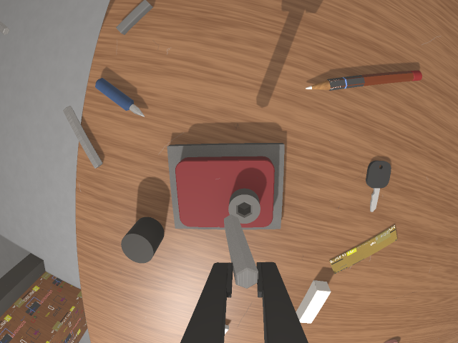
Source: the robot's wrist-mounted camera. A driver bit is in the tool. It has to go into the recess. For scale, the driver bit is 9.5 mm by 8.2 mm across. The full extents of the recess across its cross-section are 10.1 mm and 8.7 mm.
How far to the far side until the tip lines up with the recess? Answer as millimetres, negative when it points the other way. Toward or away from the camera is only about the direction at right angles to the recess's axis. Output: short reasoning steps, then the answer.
Tip at [231, 221], recess at [244, 209]
Gap along the axis ≈ 22.0 mm
Pushed straight in, it lands at [232, 206]
Its miss has a component of 2.3 px to the near side
Scale that way ≈ 1.36 px/mm
Offset = 2.3 / 1.36 = 1.7 mm
=> +1.7

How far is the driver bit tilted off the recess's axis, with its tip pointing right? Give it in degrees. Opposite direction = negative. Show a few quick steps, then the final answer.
Tip at [231, 221]
50 mm back along its center line: [243, 264]
If it were straight, that would be at [225, 275]
The difference has a component of 16.9 px right
At about 2.49 px/mm, that's 16.9 / 2.49 = 6.8 mm
Its tail end leans asin(6.8 / 50) = 8° that way, so its tip points left
=> -8

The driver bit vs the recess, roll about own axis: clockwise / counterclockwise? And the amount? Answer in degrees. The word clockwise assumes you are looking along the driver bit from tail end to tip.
1° counterclockwise

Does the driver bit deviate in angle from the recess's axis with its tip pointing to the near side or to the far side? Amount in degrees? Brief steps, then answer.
Tip at [231, 221]
50 mm back along its center line: [243, 264]
If it were straight, that would be at [225, 275]
The difference has a component of 10.9 px to the near side
At about 1.9 px/mm, that's 10.9 / 1.9 = 5.7 mm
Its tail end leans asin(5.7 / 50) = 7° that way, so its tip points to the far side
=> 7° to the far side
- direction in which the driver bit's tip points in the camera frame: [-0.09, -0.15, 0.98]
